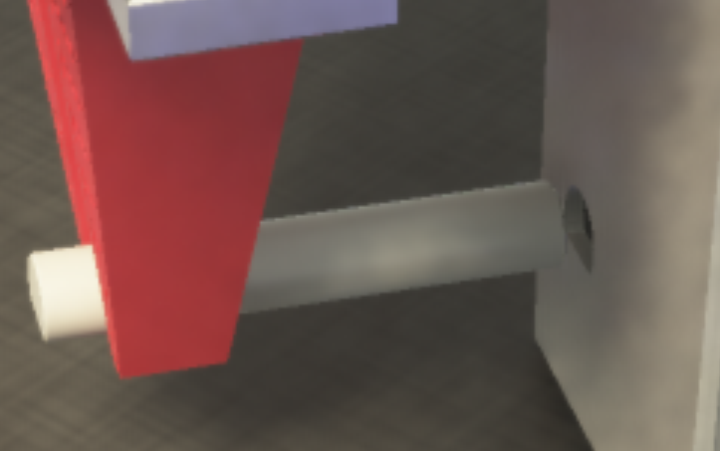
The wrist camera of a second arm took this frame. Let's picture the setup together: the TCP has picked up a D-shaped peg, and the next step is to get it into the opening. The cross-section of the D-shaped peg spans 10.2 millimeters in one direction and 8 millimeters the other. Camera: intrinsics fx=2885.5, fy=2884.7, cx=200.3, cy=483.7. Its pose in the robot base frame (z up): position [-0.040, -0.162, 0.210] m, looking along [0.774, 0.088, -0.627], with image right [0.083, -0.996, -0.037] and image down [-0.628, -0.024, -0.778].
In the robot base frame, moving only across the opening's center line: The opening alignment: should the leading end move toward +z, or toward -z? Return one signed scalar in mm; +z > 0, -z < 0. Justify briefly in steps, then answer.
Move toward the bottom of the picture ≈ 1.2 mm, along [-0.55, -0.17, -0.82]
Move away from the viewer ≈ 0.8 mm, along [0.78, 0.24, -0.58]
z: 1.2 × -0.82 + 0.8 × -0.58 = -1.4 mm
=> -1.4
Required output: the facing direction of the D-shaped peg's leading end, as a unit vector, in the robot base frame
[0.30, -0.95, -0.02]
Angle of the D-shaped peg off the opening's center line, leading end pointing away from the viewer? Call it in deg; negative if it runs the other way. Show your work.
If it were straight, the D-shaped peg would be seen about 74° from end-on
It's seen about 73° from end-on
Its tail end leans 74 - 73 = 1° toward the viewer, so its leading end points away from the viewer
=> 1
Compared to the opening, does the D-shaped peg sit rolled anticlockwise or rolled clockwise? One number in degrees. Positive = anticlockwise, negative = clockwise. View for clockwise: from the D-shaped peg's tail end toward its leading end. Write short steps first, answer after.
Across its leading end, its midline runs from (550, 253) to (554, 195)
Matched to the opening, that would run from (550, 254) to (554, 194)
So it's rolled about 1° clockwise
=> -1
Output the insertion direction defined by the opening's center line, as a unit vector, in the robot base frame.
[0.29, -0.96, 0.00]
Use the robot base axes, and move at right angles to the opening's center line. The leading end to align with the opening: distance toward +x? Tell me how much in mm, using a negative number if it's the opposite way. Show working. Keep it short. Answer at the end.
Move toward the bottom of the picture ≈ 1.2 mm, along [-0.55, -0.17, -0.82]
Move away from the viewer ≈ 0.8 mm, along [0.78, 0.24, -0.58]
x: 1.2 × -0.55 + 0.8 × 0.78 = 0.0 mm
=> 0.0
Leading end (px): (552, 224)
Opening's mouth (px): (579, 231)
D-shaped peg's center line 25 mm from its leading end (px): (338, 255)
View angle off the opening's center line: 74°
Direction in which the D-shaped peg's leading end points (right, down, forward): [0.97, -0.15, 0.16]
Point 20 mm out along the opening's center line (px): (408, 257)
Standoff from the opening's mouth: 3.2 mm
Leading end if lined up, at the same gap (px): (552, 235)
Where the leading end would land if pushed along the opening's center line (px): (579, 220)
